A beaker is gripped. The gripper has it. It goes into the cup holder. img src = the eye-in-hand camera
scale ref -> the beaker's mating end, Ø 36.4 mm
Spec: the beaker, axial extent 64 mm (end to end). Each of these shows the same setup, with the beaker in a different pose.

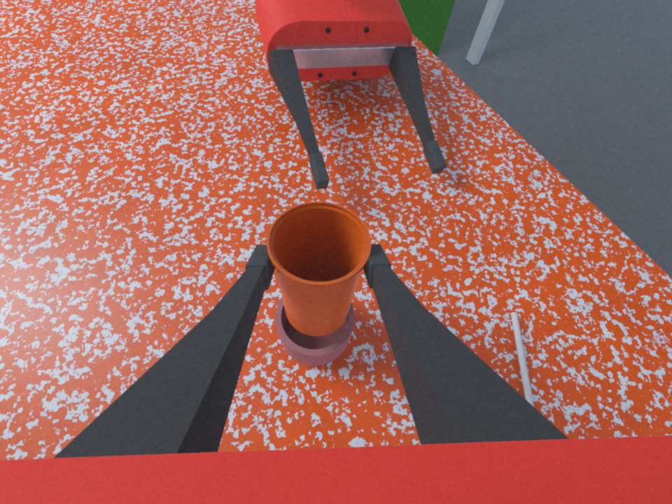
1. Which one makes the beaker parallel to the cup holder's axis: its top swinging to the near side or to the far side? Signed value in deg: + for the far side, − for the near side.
-6

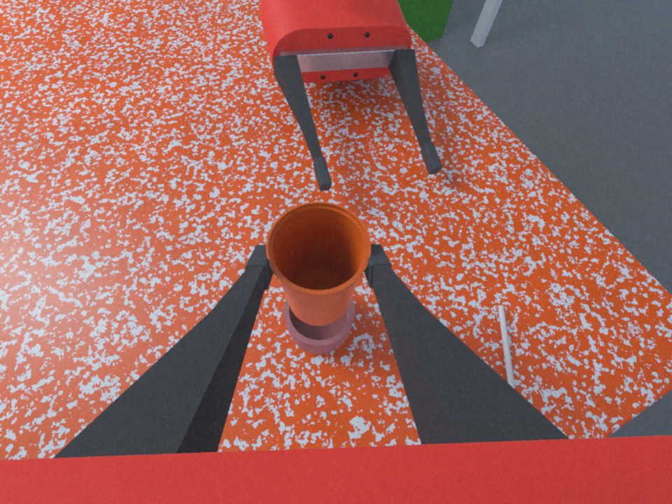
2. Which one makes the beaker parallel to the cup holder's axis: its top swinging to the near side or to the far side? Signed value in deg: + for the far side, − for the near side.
0

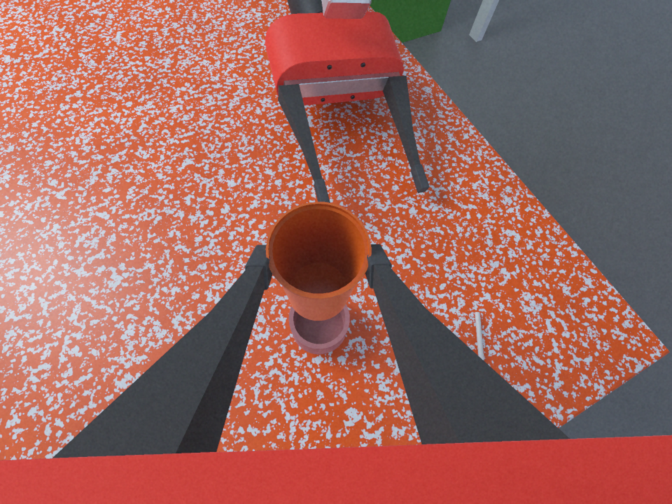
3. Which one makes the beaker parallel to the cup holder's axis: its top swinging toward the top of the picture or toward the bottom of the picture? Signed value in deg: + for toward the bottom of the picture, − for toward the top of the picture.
-2

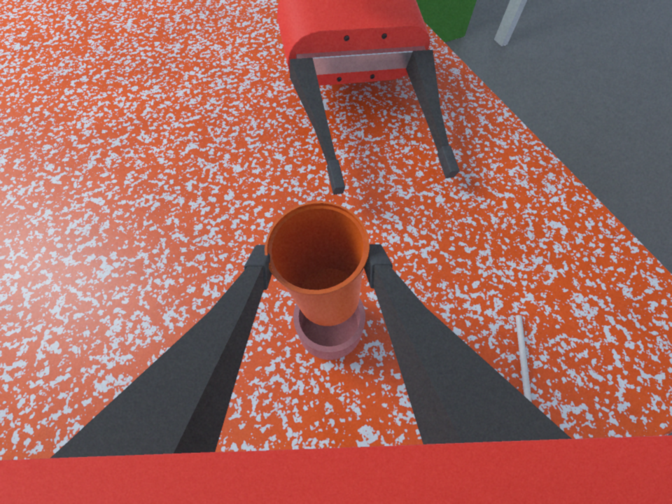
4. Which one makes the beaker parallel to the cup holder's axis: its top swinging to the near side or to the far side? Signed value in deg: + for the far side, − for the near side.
0
